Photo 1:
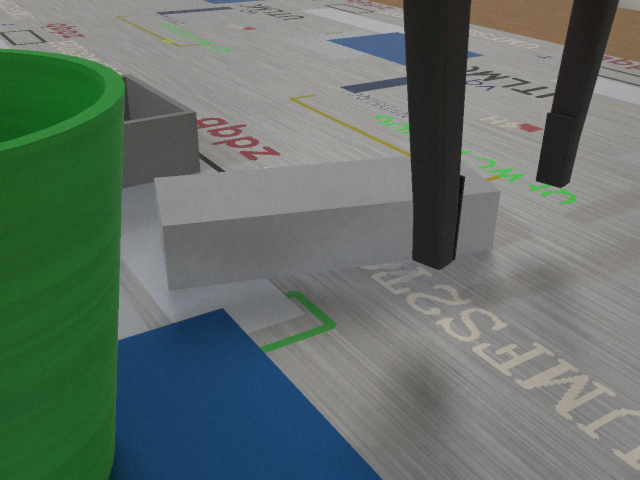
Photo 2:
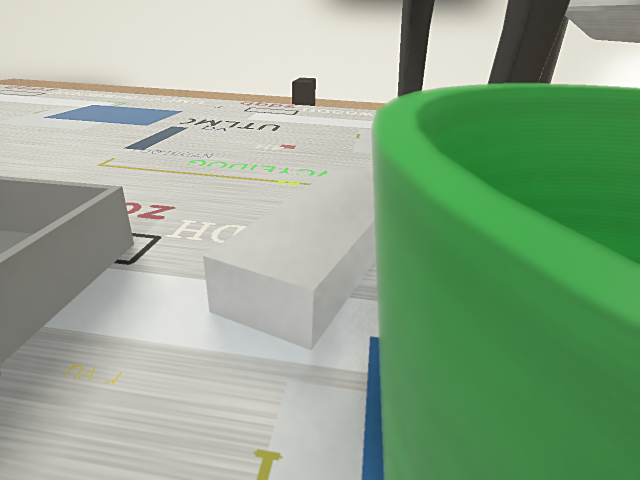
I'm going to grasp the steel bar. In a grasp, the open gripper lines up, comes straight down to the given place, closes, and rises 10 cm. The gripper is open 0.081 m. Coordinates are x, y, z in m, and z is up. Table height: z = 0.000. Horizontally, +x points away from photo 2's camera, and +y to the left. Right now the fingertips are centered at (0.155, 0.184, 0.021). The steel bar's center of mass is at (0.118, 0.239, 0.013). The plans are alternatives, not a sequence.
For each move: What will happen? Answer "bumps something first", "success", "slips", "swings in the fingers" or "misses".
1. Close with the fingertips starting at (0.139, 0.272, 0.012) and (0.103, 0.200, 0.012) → success
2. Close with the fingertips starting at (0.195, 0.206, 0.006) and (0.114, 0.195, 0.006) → slips
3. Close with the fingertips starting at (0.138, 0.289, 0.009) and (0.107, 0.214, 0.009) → success
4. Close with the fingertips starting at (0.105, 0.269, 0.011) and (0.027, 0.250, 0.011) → bumps something first
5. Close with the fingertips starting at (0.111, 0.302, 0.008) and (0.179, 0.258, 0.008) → misses
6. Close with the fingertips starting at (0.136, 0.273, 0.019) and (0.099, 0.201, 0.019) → success
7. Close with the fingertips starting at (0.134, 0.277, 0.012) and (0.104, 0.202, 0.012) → success
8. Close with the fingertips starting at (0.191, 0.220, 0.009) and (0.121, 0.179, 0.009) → slips
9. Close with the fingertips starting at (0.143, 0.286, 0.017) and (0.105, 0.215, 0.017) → success
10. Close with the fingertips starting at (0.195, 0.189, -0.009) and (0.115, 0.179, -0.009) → bumps something first
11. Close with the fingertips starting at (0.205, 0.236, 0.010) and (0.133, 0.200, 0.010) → slips
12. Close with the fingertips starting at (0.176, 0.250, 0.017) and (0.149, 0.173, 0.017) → swings in the fingers
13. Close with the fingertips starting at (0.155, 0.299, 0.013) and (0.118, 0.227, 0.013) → bumps something first
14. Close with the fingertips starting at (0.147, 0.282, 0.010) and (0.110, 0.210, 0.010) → success
